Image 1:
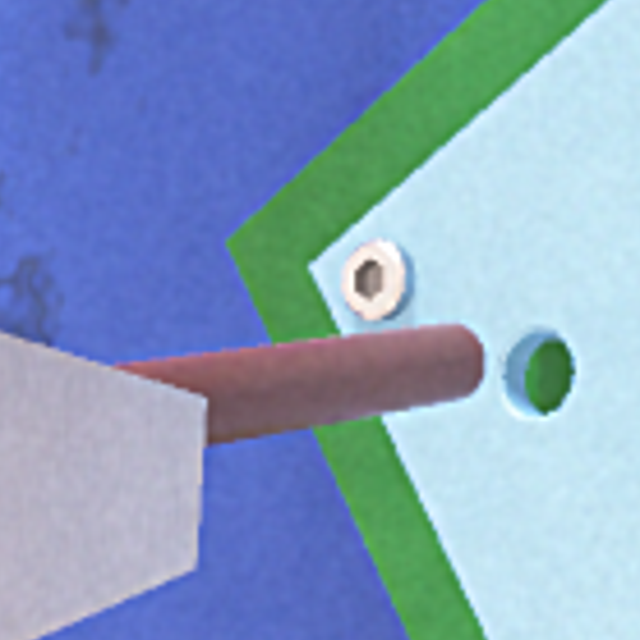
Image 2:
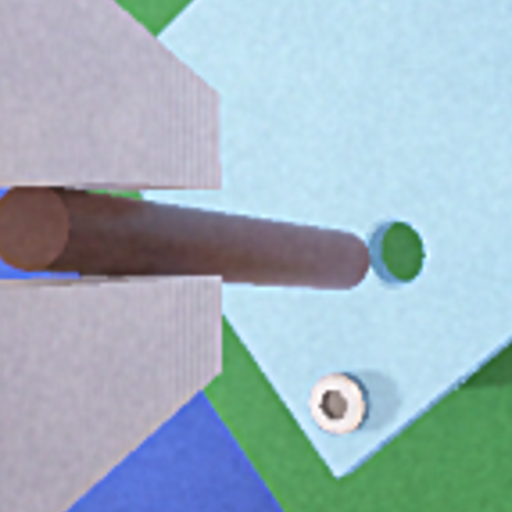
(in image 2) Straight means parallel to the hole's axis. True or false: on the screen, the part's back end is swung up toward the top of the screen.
True
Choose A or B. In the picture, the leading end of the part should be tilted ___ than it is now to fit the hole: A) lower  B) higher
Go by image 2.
B
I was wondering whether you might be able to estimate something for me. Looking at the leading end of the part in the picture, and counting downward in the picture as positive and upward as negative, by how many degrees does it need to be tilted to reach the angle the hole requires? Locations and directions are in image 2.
-6°
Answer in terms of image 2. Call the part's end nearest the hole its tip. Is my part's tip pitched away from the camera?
Yes.
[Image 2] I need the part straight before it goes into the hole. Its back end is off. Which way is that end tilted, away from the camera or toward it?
Toward the camera.
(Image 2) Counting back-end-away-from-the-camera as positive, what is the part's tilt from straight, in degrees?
-10 degrees
